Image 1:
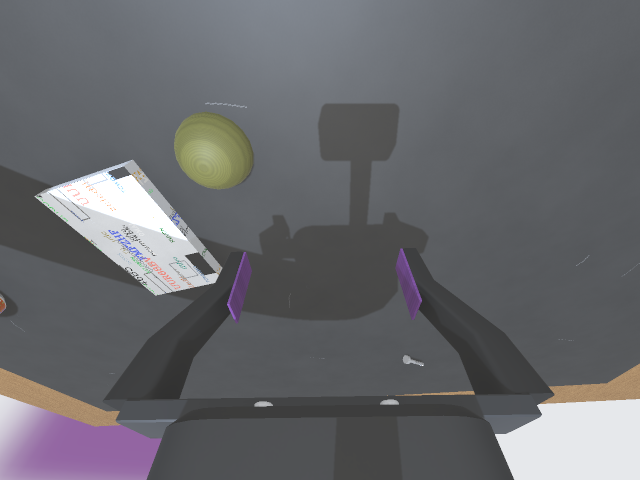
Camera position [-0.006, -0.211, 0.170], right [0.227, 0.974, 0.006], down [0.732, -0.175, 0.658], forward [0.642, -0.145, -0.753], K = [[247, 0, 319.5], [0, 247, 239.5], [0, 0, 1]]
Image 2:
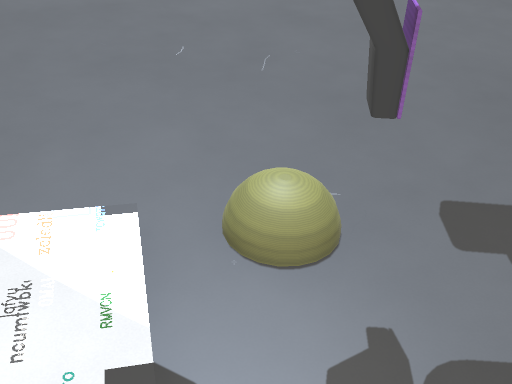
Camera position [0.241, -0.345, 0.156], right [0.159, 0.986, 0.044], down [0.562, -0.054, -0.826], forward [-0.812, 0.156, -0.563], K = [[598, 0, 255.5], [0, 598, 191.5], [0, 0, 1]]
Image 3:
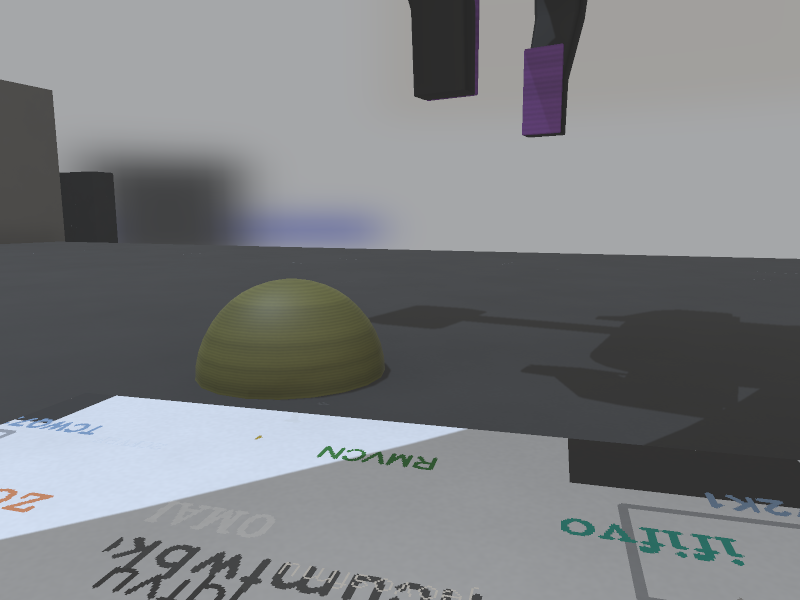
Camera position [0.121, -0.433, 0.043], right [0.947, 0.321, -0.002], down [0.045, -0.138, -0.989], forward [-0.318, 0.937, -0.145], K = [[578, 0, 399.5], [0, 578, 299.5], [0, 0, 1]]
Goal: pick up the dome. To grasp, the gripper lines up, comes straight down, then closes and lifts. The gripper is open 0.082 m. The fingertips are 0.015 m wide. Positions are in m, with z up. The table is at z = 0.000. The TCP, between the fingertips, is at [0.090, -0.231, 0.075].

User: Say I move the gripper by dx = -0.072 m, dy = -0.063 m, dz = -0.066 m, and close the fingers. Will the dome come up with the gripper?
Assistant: No.

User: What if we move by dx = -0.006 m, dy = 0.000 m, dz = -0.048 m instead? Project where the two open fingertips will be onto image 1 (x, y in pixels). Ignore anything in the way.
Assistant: [260, 205] and [380, 202]

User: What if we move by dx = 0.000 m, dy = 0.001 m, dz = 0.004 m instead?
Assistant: [248, 266] and [400, 263]

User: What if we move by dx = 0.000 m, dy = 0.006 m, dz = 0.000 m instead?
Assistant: [258, 259] and [408, 256]

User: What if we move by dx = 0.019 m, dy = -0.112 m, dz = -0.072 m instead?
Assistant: [157, 237] and [249, 235]

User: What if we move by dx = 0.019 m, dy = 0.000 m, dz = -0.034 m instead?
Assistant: [270, 245] and [386, 243]

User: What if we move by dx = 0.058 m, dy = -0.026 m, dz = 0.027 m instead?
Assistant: [240, 360] and [368, 357]
